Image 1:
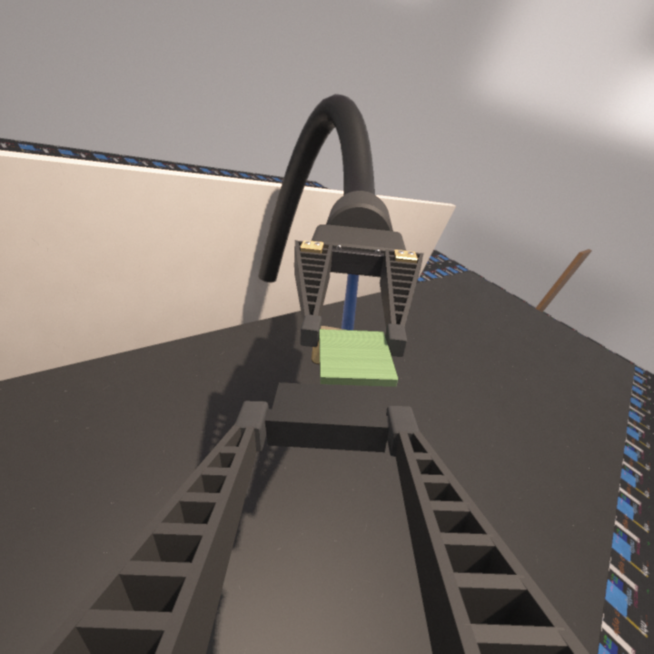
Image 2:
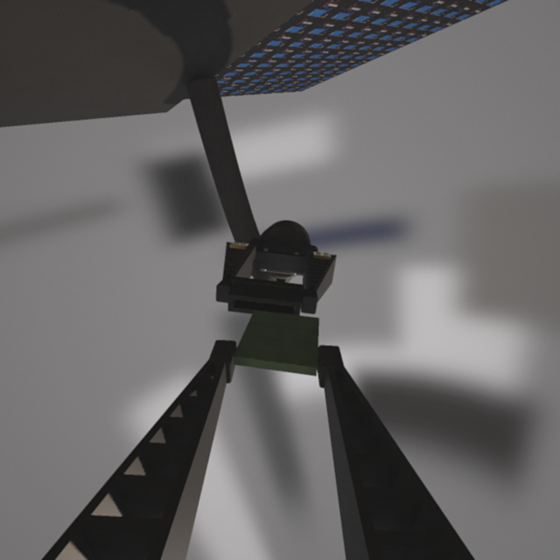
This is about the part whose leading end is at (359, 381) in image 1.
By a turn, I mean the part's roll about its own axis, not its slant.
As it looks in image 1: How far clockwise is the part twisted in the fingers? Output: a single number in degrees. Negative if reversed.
0

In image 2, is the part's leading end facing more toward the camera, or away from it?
away
